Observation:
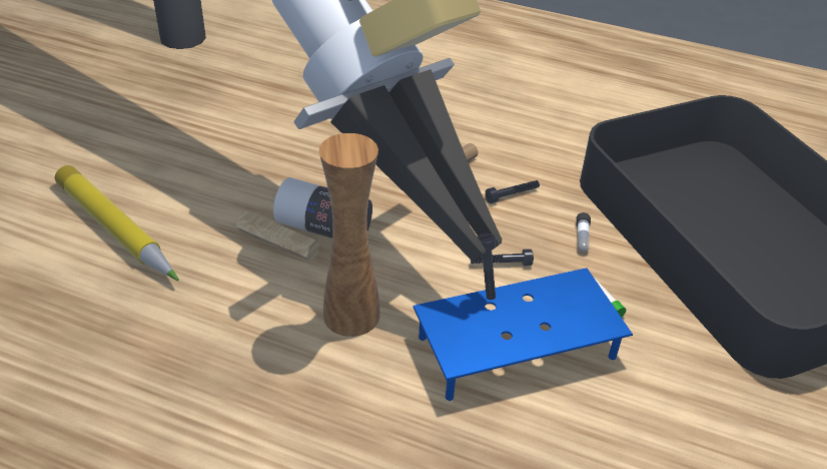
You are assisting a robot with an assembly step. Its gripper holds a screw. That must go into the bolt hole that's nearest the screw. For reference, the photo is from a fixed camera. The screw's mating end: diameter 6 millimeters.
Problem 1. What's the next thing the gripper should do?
Swing the screw's upper end 11° right and 10° towards the camera, pivoting on its leading end. Shift the screw 0.6 mm towards the camera. Then push it straight in.
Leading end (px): (491, 297)
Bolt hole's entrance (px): (490, 306)
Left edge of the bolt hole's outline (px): (484, 305)
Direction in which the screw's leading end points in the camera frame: [0.12, 0.86, 0.50]
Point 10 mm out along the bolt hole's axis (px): (492, 294)
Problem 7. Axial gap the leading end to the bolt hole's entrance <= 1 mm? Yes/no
No
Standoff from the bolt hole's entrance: 6.8 mm
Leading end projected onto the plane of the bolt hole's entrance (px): (489, 305)
